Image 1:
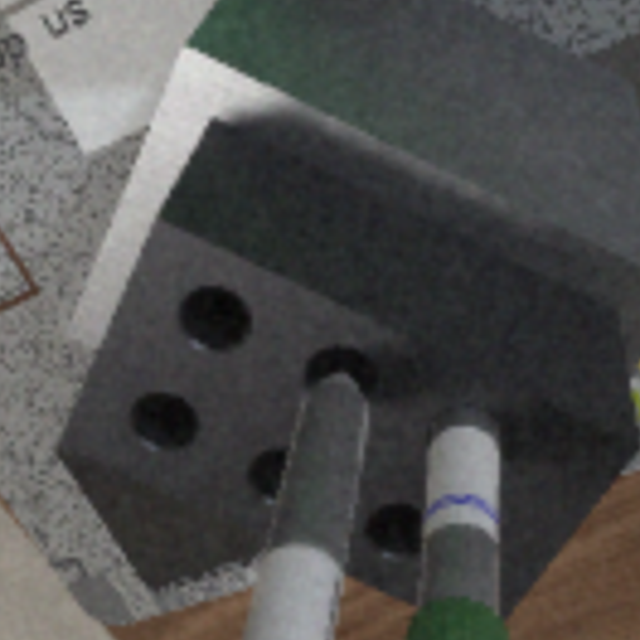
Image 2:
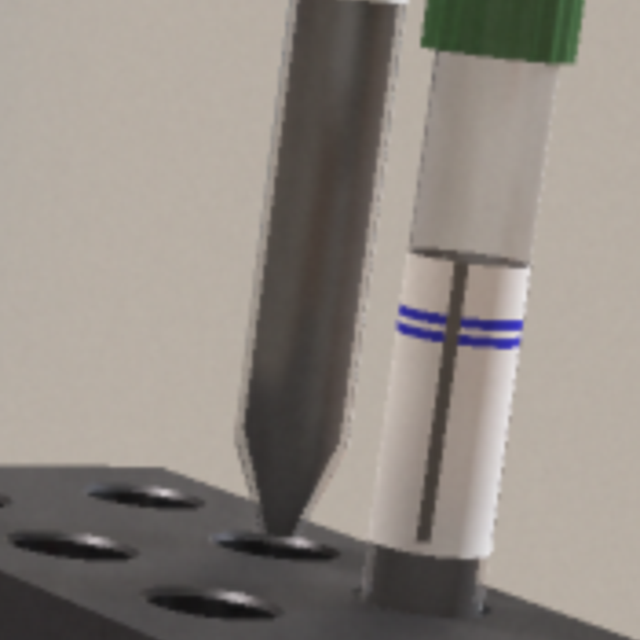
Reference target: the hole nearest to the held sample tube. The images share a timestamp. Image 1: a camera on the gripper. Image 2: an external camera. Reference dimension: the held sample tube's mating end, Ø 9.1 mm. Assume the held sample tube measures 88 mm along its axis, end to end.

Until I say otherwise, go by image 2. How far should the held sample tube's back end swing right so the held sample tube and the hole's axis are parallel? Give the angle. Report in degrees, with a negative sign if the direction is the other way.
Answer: 0
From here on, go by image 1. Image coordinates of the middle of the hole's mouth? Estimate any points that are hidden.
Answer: (340, 379)
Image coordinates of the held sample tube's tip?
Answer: (341, 379)
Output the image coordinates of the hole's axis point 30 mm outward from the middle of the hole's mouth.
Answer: (314, 506)
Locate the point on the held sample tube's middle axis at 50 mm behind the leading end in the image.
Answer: (292, 618)
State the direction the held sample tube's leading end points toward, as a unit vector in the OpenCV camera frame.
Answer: [0.19, -0.52, 0.83]
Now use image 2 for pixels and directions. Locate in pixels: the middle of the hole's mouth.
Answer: (274, 546)
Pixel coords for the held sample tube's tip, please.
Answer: (277, 544)
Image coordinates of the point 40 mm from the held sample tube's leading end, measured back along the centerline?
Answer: (342, 41)
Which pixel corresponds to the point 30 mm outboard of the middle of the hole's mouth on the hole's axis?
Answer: (324, 171)
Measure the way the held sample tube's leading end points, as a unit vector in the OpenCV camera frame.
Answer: [-0.10, 0.98, 0.19]
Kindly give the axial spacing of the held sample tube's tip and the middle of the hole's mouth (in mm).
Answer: 0.2 mm
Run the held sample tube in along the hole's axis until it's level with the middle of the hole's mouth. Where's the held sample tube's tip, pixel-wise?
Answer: (277, 546)
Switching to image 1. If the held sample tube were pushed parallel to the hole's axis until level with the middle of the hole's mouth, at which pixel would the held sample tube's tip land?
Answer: (341, 378)
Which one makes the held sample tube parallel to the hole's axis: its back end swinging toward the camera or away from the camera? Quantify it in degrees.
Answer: 0 degrees
